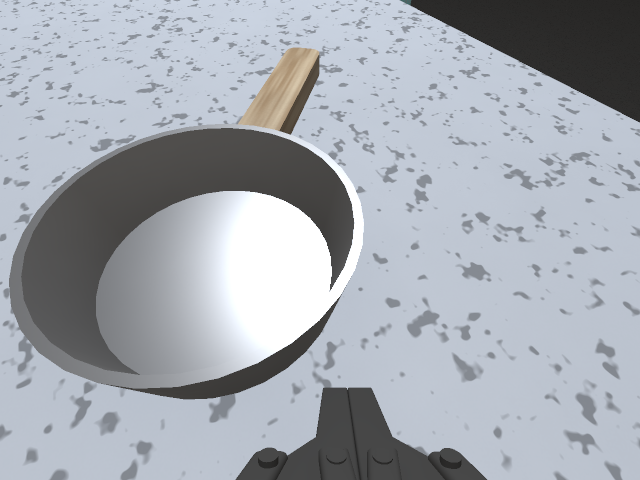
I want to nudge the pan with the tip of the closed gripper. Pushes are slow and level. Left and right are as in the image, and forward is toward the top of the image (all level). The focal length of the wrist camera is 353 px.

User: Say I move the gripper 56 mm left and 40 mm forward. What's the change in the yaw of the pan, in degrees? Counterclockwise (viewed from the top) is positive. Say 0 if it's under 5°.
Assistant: -23

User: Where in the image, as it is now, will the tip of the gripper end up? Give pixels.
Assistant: [199, 293]

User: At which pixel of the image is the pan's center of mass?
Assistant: [221, 240]

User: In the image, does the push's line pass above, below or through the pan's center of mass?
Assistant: Below it

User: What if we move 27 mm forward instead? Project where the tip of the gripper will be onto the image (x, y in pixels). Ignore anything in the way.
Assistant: [343, 323]

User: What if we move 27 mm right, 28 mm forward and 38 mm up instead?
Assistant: [443, 259]
